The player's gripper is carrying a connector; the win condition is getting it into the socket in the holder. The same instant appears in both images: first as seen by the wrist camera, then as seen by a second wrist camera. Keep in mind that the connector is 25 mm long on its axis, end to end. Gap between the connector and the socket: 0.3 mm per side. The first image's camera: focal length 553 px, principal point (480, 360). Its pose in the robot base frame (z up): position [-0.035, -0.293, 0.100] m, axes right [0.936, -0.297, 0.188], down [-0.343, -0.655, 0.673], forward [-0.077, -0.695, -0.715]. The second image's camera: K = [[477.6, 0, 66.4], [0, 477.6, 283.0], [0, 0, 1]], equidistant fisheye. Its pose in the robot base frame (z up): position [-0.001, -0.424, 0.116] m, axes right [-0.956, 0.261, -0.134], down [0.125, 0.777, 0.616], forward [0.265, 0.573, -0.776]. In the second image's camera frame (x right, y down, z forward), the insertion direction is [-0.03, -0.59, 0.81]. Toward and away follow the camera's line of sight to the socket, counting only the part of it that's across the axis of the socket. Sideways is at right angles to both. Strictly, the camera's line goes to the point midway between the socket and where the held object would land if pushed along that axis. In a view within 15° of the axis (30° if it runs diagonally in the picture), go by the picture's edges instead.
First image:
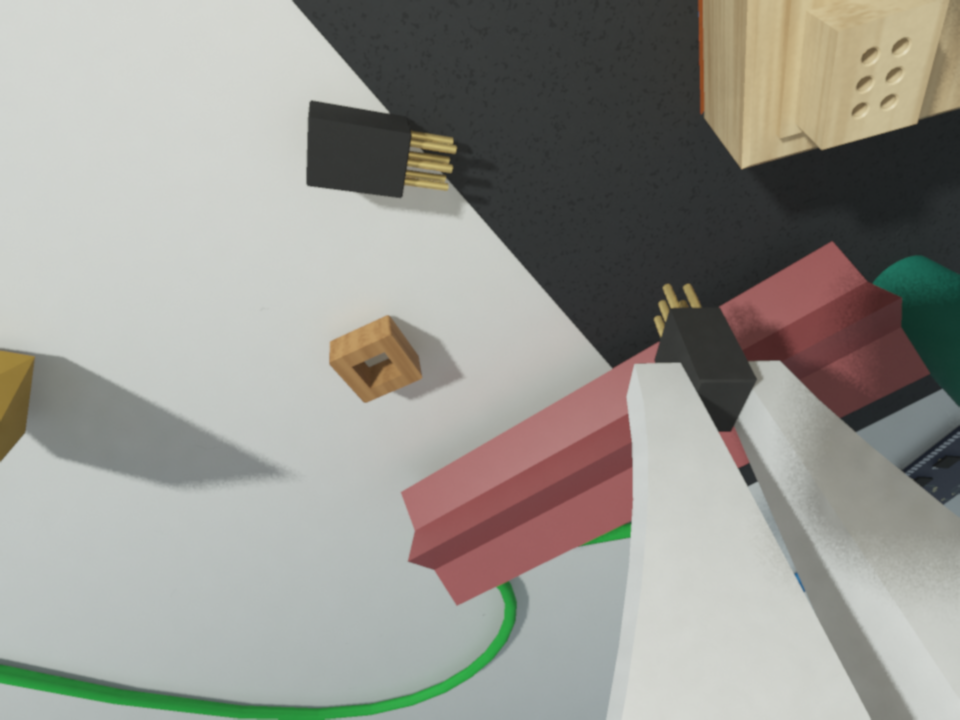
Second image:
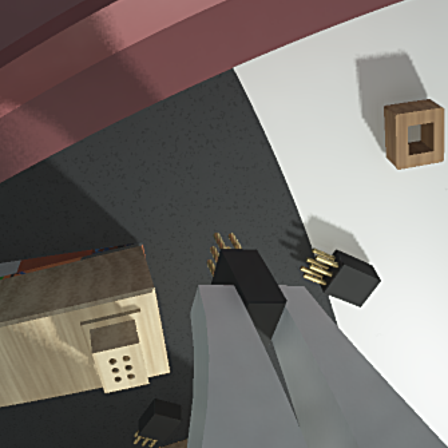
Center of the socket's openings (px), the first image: (880, 80)
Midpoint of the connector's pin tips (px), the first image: (672, 303)
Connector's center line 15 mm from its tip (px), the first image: (697, 362)
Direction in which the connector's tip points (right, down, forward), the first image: [-0.01, -0.69, 0.72]
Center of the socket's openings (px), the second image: (121, 369)
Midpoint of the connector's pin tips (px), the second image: (220, 249)
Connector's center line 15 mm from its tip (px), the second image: (242, 292)
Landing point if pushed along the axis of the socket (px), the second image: (219, 248)
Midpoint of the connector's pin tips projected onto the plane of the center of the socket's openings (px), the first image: (671, 302)
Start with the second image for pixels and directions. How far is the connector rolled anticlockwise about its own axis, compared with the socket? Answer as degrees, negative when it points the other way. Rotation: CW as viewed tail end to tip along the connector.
-17.2
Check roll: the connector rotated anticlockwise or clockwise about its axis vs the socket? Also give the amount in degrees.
17.2 degrees clockwise
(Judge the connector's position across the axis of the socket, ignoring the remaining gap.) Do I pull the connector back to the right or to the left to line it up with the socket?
left
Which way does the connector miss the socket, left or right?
right
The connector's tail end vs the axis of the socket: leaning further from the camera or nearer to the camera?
Further
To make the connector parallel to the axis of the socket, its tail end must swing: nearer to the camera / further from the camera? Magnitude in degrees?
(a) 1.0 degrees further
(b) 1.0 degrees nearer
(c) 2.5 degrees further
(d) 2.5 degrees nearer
d
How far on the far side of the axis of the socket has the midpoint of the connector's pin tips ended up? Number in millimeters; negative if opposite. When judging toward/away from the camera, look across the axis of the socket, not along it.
-27.3
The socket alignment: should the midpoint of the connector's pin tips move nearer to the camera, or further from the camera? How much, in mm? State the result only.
27.3 mm further
